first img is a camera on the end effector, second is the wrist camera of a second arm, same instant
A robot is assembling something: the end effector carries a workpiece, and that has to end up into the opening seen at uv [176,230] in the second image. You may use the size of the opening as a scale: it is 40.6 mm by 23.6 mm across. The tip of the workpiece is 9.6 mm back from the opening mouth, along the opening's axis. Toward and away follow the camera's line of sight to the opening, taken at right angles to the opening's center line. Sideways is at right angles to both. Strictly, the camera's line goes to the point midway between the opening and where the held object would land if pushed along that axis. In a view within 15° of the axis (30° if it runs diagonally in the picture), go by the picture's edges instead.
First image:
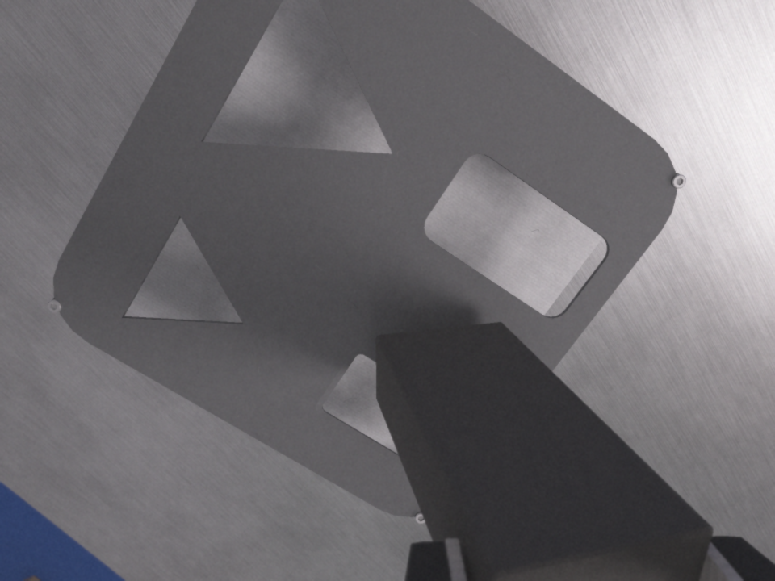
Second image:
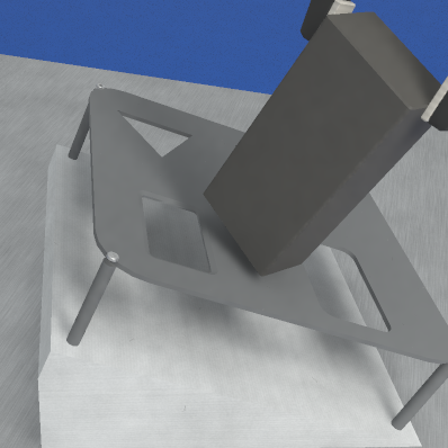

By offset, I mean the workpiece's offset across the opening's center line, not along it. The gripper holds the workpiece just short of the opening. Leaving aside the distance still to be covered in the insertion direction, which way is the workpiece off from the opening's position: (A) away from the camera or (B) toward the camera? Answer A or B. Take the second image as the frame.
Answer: A
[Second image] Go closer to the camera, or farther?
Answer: Closer.
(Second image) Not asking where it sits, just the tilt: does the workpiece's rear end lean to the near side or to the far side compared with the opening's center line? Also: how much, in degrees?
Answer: near side, 14 degrees
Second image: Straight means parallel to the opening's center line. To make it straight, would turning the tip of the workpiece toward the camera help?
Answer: Yes
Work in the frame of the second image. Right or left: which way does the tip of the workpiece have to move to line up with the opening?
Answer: left
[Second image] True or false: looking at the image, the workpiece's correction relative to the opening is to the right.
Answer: False
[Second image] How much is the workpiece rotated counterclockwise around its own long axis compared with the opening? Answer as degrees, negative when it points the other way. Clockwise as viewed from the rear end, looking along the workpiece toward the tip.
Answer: 35
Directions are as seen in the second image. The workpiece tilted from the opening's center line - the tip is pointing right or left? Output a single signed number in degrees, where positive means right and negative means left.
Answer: -6
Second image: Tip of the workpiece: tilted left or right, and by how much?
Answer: Left by 6°
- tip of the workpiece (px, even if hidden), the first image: (439, 360)
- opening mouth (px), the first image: (391, 413)
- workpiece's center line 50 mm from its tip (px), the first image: (513, 471)
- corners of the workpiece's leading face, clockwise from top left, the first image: (377, 335), (500, 322), (495, 383), (377, 398)
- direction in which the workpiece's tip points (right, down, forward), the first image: [-0.23, -0.36, 0.90]
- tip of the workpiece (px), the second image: (251, 228)
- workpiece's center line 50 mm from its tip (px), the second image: (329, 133)
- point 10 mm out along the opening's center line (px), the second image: (187, 208)
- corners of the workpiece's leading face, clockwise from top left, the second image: (203, 194), (243, 185), (300, 263), (260, 276)
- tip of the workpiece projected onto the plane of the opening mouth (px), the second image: (239, 249)
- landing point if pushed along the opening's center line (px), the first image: (436, 349)
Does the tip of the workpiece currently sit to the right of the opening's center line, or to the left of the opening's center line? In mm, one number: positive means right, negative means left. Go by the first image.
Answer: 17.2
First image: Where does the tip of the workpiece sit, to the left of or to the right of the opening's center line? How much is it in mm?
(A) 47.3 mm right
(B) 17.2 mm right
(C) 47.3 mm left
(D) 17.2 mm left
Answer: B
